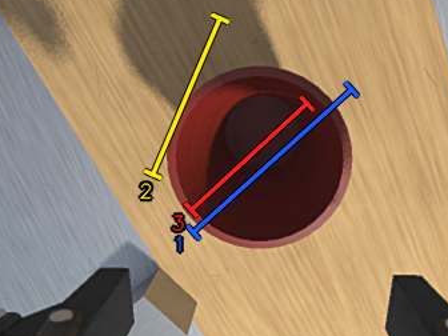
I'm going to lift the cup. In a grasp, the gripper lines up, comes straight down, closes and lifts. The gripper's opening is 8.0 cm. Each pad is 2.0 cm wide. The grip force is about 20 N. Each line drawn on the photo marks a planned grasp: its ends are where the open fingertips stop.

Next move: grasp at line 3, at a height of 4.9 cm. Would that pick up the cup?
No
